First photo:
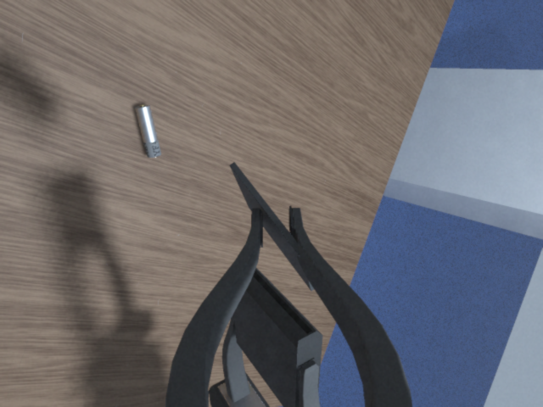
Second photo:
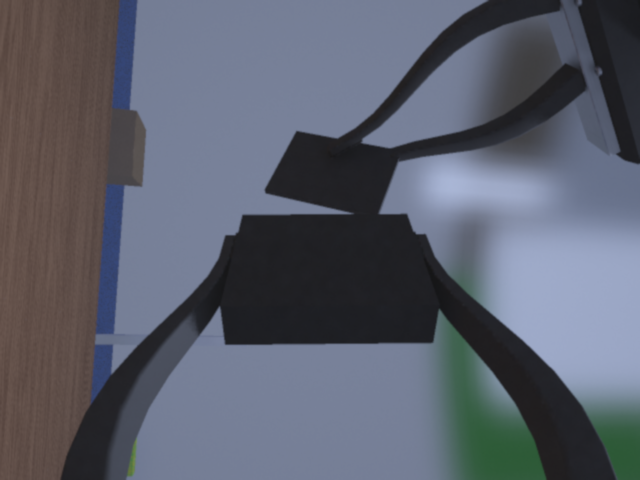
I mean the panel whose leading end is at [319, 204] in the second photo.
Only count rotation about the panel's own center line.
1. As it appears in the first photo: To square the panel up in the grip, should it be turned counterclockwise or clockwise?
clockwise

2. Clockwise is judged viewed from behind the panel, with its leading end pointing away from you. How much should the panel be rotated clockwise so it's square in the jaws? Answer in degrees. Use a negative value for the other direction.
32.4
